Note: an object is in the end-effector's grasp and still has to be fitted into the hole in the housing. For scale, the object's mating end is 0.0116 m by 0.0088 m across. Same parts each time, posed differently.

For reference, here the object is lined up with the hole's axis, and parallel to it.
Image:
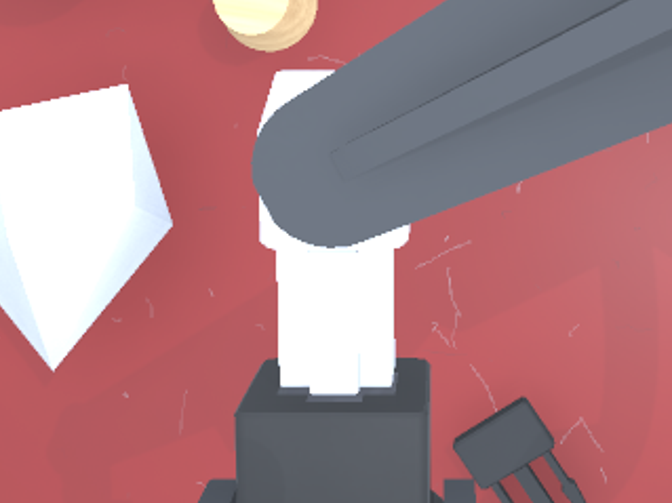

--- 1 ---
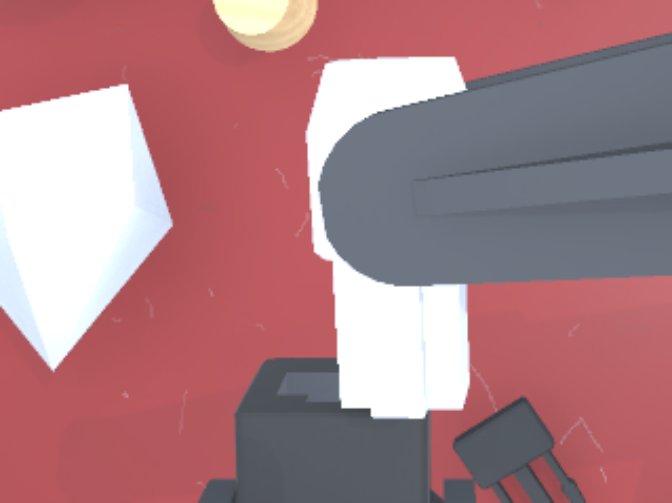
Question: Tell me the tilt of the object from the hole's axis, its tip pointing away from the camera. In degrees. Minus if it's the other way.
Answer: +1.8
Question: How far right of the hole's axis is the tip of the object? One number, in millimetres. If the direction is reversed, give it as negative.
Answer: +6.9
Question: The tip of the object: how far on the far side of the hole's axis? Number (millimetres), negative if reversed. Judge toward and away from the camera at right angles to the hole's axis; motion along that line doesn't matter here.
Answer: -10.7
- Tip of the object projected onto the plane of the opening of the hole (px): [407, 417]
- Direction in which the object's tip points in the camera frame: [0.04, 0.98, 0.19]
